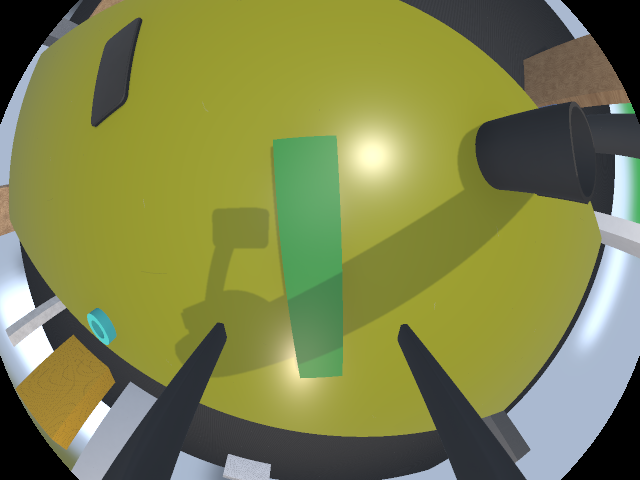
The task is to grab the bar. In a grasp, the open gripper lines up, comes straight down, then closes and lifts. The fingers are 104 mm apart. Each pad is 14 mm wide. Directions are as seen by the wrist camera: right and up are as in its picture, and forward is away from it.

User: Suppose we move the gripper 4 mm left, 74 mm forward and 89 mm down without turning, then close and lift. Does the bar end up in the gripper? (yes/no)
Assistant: no

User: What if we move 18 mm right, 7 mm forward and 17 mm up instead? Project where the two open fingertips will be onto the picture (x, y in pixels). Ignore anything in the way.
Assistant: [255, 302] and [423, 299]

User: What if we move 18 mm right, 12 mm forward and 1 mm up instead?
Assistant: [257, 324] and [416, 320]
